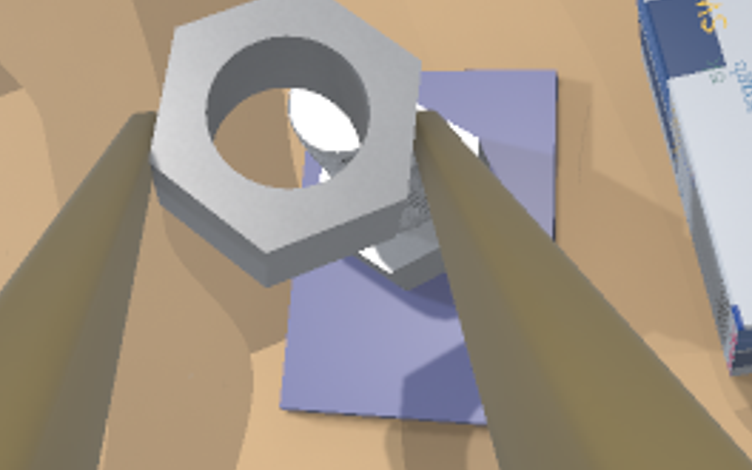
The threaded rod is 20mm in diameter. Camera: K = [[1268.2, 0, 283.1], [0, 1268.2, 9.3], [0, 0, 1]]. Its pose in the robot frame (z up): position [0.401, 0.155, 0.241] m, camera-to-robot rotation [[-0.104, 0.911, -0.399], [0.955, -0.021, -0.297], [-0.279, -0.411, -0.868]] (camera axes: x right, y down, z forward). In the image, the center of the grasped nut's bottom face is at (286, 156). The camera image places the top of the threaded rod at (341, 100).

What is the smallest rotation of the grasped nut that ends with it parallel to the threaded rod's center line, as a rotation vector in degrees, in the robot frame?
[16, 3, 0]

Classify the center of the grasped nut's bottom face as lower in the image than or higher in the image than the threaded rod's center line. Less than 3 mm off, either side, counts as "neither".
Lower
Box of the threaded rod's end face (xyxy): [290, 51, 393, 151]
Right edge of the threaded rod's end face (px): (393, 95)
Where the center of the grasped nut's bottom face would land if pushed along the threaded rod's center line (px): (348, 226)
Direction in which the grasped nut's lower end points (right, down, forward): [-0.01, 0.45, 0.89]
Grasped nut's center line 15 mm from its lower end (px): (287, 116)
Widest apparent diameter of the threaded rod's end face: 106 px
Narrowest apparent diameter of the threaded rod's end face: 96 px

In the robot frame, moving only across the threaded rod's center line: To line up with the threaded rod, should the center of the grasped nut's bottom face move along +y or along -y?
-y
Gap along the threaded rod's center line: 36 mm

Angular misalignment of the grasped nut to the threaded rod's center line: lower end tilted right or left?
Left

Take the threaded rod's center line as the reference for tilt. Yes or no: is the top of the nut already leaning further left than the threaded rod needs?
no
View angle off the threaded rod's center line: 25°

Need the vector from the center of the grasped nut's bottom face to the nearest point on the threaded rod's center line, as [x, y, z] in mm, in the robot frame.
[-21.6, -3.1, 0.0]
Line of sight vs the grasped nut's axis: 20°

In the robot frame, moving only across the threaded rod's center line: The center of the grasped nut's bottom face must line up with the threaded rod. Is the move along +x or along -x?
-x
